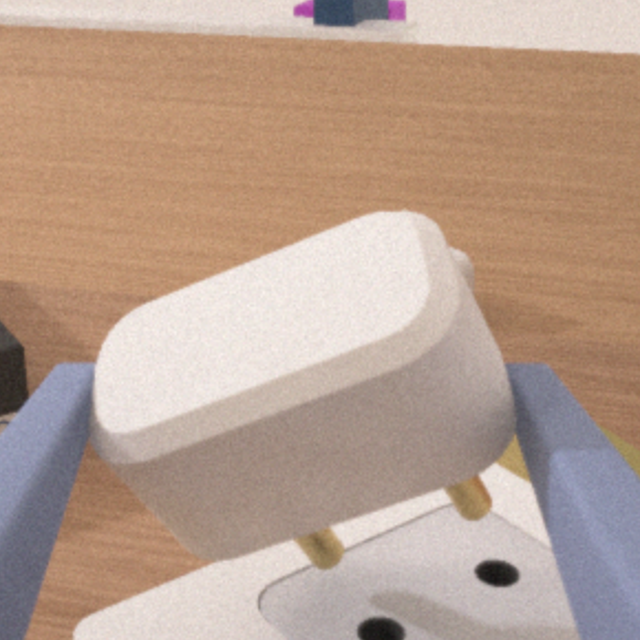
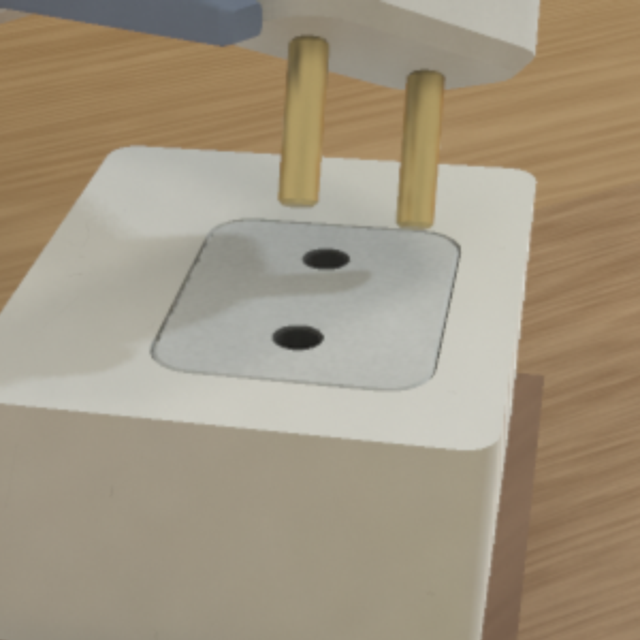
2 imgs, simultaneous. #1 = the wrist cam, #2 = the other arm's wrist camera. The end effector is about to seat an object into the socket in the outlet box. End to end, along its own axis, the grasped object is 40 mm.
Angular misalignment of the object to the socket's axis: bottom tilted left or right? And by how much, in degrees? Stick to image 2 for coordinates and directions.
Left, 2 degrees
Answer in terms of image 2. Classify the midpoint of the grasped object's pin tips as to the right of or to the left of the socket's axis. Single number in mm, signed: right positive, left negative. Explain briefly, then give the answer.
Bottom at (358, 217), socket at (312, 296)
Gap along the axis ≈ 8.7 mm
Pushed straight in, it lands at (355, 287)
Its miss has a component of 42.5 px right
Scale that way ≈ 8.89 px/mm
Offset = 42.5 / 8.89 = 4.8 mm
Answer: 4.8
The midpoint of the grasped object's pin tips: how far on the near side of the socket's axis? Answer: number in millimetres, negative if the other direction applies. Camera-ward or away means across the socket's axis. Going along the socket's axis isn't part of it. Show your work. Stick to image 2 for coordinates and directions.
Image 2: bottom at (358, 217), socket at (312, 296)
Image 1: bottom at (401, 531), socket at (441, 601)
Let g be the gap along the axis, d the offset away from image 2's camera, and s the offset to the right in image 2
s ≈ 4.8 mm
In image 2 it looks 8.7 mm out along the axis: 0.88 g + 0.47 d - 0.01 s = 8.7
In image 1 it looks 7.5 mm out along the axis: 0.79 g - 0.49 d + 0.37 s = 7.5
Solving: g = 8.7 mm, d = 2.3 mm
Answer: -2.3
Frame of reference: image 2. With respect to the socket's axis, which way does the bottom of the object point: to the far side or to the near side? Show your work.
If it were straight, the object would be seen about 65° from end-on
It's seen about 97° from end-on
Its upper end leans 97 - 65 = 32° to the far side, so its bottom points to the near side
Answer: Near side
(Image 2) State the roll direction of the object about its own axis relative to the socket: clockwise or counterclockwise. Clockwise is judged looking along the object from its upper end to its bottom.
Clockwise
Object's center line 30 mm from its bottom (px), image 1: (297, 380)
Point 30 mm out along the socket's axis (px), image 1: (453, 378)
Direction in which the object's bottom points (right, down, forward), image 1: [0.41, 0.68, 0.61]
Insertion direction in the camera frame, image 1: [0.00, 0.94, 0.34]
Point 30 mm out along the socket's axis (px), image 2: (318, 33)
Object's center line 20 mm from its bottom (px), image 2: (371, 33)
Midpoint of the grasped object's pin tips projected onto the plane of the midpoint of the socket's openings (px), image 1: (399, 591)
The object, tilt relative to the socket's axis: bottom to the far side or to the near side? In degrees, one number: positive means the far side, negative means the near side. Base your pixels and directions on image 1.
25
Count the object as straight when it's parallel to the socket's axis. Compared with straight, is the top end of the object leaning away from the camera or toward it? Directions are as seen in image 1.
Toward
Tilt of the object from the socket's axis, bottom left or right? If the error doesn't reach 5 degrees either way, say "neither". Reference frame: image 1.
Right
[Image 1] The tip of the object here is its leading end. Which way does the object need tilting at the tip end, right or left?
Left
